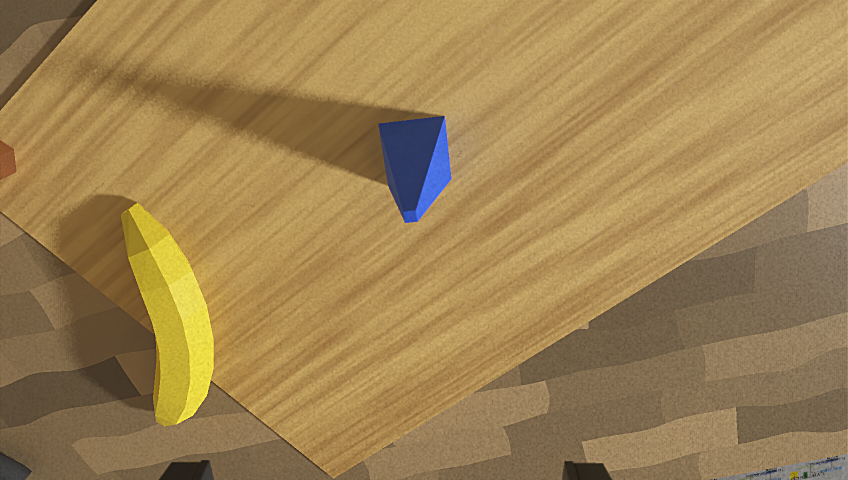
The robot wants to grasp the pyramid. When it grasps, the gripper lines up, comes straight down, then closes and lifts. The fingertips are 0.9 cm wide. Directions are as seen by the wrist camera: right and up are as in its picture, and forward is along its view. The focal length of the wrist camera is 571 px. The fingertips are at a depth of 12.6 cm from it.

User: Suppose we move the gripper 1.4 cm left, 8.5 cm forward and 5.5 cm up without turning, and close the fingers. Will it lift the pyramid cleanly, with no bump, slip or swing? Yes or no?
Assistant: No

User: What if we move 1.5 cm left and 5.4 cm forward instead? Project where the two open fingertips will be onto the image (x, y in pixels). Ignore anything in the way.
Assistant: (229, 403) and (472, 403)
